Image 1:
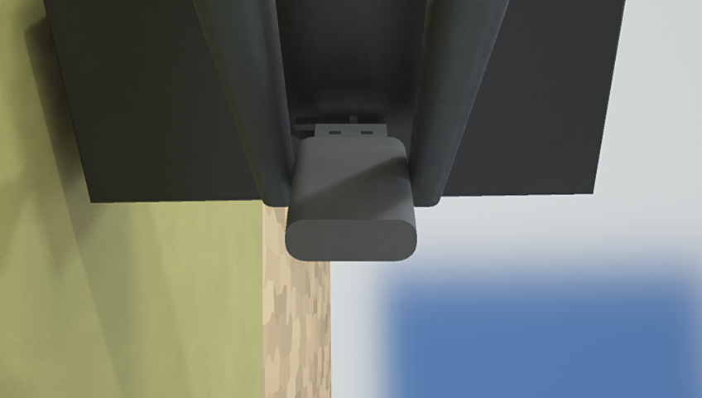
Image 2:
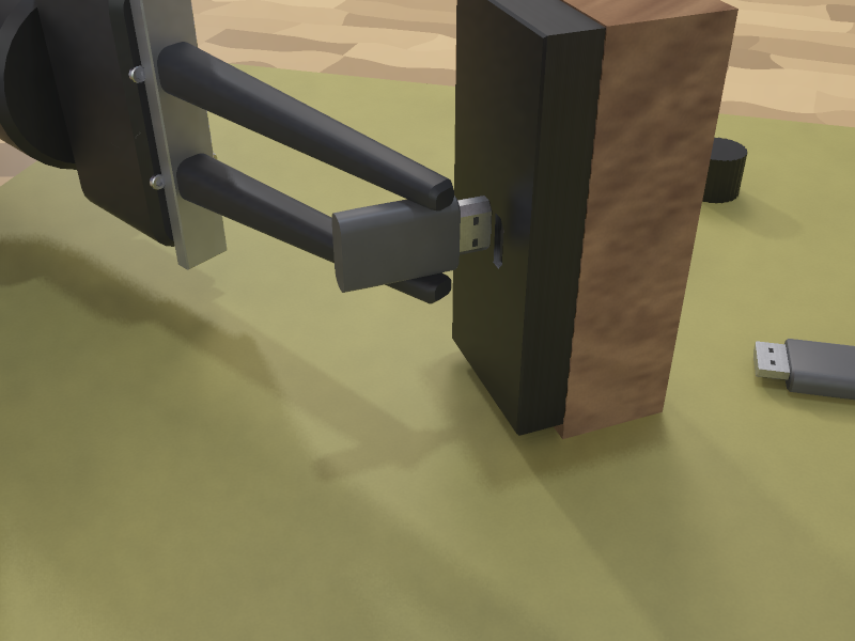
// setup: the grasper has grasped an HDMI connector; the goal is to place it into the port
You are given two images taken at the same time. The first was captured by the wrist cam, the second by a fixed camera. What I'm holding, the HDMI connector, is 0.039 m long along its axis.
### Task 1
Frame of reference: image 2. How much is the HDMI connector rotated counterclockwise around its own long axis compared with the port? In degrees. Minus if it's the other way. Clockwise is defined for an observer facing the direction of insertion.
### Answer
-1
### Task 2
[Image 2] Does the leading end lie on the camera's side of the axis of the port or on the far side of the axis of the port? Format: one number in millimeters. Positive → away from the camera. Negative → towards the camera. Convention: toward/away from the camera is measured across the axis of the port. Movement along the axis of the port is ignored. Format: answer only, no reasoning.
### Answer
-3
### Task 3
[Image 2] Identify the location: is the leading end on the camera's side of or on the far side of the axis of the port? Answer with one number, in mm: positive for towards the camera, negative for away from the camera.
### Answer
3
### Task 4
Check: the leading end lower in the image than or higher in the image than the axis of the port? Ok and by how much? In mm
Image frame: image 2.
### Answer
5 mm higher
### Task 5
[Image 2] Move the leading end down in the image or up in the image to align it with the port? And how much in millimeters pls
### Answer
5 mm down
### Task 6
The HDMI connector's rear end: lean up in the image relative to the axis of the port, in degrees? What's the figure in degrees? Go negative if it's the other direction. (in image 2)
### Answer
0
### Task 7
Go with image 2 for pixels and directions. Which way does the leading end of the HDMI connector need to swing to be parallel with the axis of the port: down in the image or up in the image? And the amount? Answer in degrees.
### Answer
0°
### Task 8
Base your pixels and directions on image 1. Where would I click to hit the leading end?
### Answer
[350, 133]
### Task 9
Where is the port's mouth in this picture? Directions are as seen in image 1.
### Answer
[322, 128]
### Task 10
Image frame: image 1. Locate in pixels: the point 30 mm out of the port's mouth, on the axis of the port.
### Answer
[315, 202]
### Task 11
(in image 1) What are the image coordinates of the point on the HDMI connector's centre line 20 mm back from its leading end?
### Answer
[350, 182]
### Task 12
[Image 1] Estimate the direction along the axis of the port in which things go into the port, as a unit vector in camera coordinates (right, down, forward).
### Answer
[0.00, -0.50, 0.87]
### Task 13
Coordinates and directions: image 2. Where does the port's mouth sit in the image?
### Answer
[498, 243]
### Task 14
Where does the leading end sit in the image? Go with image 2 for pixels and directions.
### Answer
[487, 224]
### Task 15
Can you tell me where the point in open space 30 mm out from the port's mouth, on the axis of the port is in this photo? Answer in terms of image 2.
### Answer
[385, 265]
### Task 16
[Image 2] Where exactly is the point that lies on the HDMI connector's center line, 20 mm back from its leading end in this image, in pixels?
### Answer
[411, 239]
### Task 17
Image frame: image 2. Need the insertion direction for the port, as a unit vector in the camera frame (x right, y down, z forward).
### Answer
[0.94, -0.21, 0.29]
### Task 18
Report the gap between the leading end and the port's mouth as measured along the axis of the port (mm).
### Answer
3
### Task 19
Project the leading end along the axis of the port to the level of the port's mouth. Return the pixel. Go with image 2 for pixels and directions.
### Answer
[499, 222]
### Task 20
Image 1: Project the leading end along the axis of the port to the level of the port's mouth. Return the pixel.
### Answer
[351, 127]
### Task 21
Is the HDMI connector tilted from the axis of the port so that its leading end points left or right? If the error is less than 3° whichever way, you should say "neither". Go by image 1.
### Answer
neither
